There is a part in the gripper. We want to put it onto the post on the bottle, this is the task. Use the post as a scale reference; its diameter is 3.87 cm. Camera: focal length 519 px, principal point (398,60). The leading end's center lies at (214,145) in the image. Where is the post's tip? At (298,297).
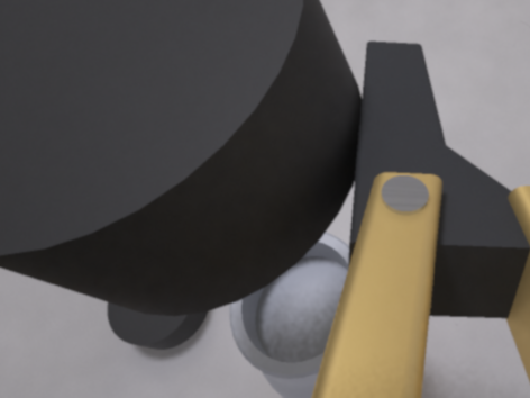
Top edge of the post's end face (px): (306,231)
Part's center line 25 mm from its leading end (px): (103,39)
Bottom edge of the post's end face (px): (290,374)
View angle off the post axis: 18°
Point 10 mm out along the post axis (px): (291,287)
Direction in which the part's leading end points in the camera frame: [0.18, 0.57, 0.80]
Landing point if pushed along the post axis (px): (315,300)

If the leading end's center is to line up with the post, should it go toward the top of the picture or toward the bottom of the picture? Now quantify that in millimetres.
Up, 0.8 mm

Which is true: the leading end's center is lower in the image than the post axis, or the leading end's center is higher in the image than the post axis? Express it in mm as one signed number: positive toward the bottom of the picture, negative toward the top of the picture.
0.8

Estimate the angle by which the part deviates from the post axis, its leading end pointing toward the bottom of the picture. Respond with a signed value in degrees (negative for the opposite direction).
-2

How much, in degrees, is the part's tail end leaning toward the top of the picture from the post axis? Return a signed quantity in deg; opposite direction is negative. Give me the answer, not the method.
-2
